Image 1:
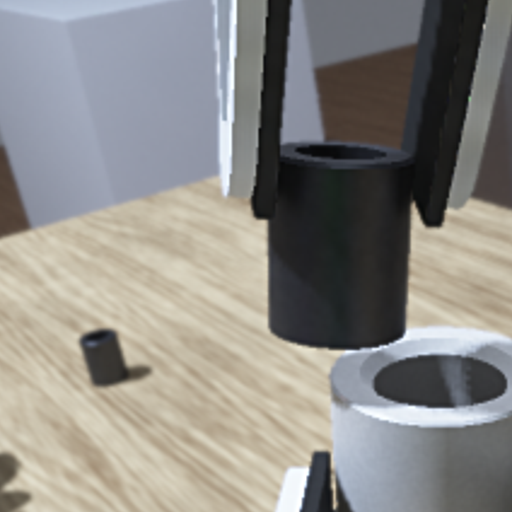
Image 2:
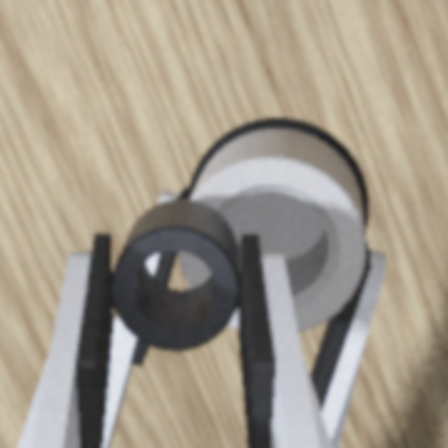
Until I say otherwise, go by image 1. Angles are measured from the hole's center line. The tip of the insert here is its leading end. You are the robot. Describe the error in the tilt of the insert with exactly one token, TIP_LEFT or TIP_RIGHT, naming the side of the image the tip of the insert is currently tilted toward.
TIP_LEFT
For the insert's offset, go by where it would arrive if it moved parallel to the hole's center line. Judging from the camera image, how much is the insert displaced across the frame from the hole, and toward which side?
12.4 mm toward the left
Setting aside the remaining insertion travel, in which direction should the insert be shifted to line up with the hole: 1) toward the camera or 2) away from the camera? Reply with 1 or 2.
2
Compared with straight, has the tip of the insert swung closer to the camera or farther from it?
closer
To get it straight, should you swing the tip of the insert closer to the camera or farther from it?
farther
